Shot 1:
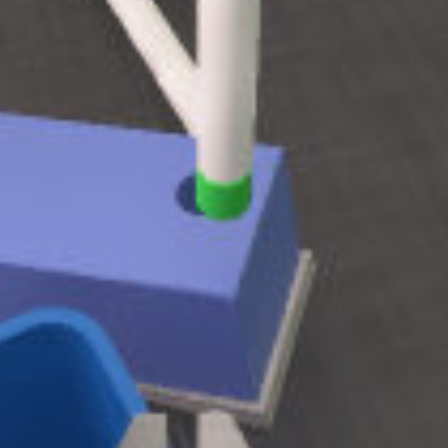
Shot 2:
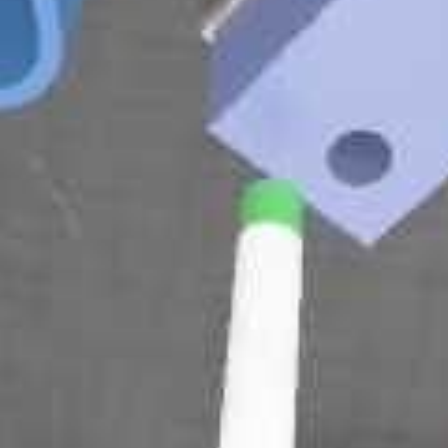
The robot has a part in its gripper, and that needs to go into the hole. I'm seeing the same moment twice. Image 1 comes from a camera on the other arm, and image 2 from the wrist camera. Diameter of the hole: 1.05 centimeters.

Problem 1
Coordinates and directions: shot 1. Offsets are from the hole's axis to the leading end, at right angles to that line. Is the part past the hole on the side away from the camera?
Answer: No

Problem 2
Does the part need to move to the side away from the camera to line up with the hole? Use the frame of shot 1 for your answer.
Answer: Yes

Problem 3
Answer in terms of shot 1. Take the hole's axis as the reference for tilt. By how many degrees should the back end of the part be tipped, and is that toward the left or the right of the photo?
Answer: 9°, toward the left.

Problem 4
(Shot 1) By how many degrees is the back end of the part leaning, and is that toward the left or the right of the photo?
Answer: 9°, toward the right.
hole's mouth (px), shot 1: (203, 192)
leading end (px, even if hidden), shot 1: (223, 203)
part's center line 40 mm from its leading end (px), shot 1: (229, 31)
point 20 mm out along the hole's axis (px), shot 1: (186, 118)
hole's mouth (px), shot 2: (359, 158)
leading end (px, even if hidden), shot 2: (272, 196)
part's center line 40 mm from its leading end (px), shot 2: (258, 408)
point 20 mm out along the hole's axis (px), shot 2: (368, 232)
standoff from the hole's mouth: 11.5 mm
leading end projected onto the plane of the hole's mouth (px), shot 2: (272, 156)
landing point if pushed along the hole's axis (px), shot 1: (232, 245)

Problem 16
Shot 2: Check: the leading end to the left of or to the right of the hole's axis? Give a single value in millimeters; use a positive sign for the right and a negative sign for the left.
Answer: -13.8

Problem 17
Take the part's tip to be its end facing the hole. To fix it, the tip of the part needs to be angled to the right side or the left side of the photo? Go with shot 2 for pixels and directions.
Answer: It needs to be angled to the left side.

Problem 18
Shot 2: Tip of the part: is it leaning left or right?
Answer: Right.
